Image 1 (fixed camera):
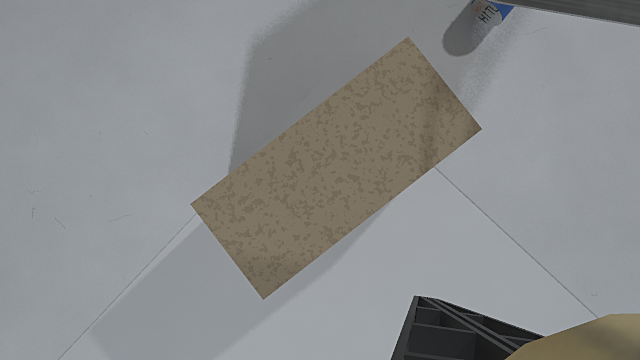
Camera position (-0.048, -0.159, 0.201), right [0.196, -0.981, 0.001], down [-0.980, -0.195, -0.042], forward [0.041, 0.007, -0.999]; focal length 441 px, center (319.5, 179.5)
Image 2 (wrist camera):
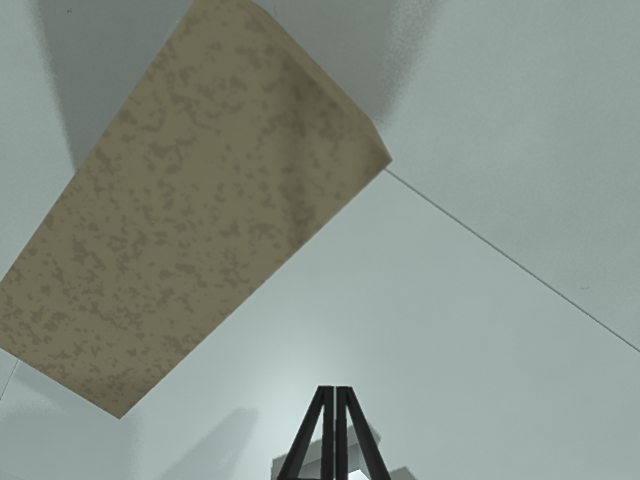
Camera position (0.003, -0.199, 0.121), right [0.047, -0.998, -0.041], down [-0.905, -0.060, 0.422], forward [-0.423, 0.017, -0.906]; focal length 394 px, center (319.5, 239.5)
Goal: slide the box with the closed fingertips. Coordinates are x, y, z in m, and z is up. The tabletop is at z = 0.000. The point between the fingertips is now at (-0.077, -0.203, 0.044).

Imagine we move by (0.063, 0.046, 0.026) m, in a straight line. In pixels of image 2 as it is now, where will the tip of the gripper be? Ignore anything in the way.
(25, 180)

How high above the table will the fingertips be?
0.071 m

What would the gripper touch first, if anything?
Nothing

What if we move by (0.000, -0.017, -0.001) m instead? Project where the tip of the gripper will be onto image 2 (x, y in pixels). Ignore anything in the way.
(400, 392)

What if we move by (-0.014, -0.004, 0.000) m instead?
(347, 431)
